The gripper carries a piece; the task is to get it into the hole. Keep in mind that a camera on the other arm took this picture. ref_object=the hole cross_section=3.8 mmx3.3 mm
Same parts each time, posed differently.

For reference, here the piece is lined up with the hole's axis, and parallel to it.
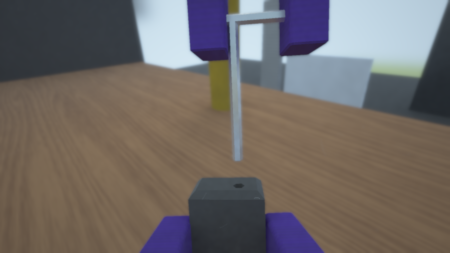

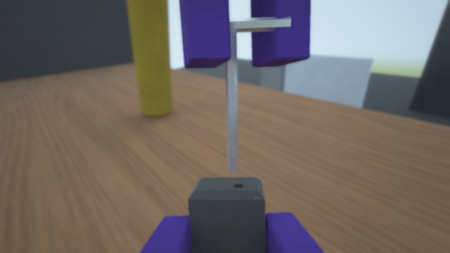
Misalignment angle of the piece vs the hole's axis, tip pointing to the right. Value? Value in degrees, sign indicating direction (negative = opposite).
-1
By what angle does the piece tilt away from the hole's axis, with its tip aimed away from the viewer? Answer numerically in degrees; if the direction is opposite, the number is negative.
+11
